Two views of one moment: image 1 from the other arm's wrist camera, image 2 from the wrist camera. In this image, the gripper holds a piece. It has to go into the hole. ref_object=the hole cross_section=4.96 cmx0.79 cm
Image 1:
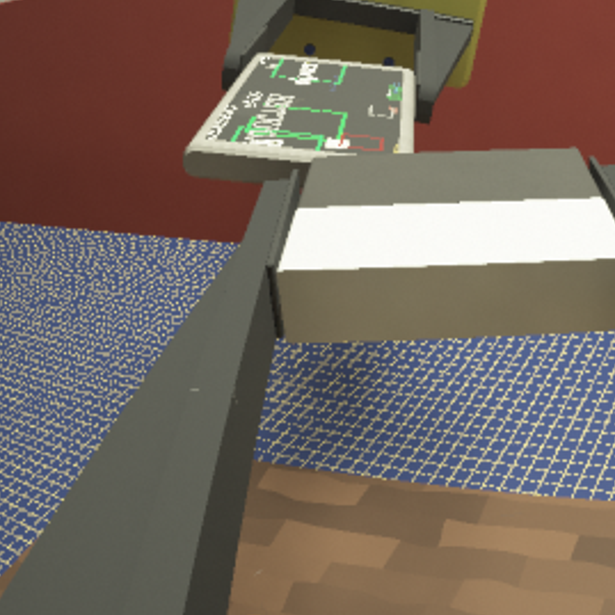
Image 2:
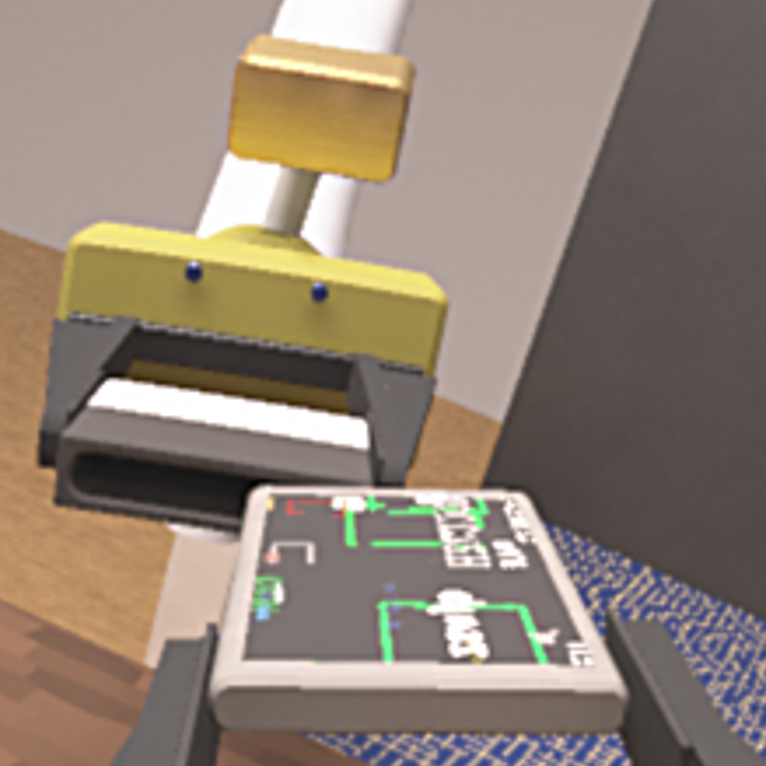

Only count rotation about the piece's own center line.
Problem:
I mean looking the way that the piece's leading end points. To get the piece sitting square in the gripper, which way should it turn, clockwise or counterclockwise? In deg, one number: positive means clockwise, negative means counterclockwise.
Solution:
-3.5
